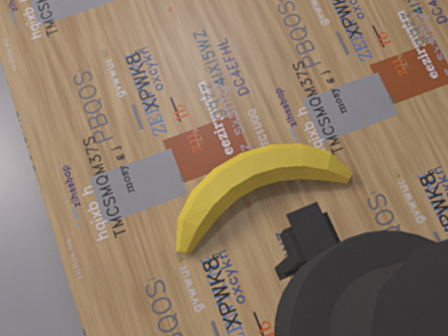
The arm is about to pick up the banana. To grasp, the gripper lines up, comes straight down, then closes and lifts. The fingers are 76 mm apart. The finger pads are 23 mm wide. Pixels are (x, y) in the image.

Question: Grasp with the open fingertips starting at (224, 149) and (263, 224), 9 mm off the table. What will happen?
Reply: It's held firmly, and lifts cleanly.
